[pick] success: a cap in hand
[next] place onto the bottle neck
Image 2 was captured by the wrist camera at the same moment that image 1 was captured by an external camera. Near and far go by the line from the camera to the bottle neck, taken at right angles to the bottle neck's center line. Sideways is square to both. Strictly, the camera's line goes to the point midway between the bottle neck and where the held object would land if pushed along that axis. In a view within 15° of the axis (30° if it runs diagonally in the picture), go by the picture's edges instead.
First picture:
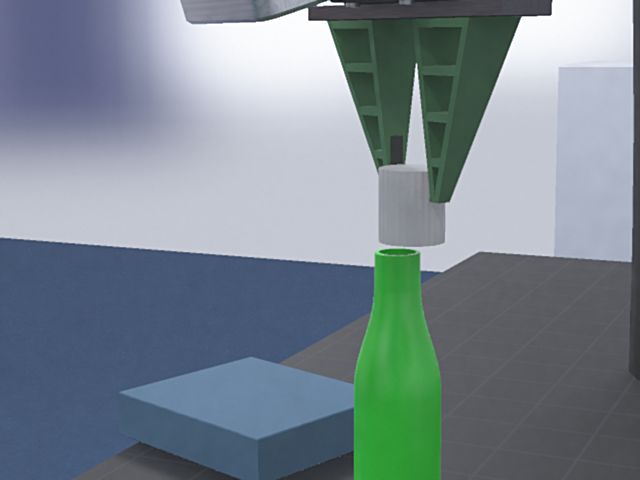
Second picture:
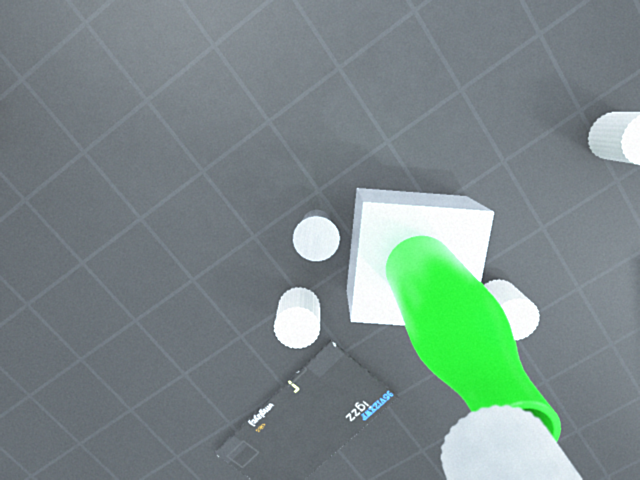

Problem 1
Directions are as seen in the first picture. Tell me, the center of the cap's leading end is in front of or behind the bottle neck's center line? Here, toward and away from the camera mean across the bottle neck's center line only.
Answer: in front
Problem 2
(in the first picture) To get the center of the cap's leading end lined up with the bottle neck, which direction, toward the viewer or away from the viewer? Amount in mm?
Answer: 7 mm away
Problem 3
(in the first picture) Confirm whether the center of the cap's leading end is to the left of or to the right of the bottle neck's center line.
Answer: right
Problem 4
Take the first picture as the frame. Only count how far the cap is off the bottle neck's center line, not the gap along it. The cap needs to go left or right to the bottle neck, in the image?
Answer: Left
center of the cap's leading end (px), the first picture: (411, 241)
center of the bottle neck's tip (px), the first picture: (397, 251)
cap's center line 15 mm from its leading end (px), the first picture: (412, 200)
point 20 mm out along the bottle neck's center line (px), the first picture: (397, 198)
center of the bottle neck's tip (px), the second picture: (523, 433)
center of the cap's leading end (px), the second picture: (495, 451)
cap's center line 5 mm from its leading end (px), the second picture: (504, 469)
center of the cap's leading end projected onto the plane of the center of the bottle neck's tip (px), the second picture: (486, 435)
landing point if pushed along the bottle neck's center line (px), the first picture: (411, 255)
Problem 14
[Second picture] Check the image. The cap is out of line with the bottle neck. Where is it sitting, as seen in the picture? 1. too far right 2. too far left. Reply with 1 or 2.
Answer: 2
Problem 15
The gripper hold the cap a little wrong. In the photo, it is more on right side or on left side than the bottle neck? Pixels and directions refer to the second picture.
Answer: Left side
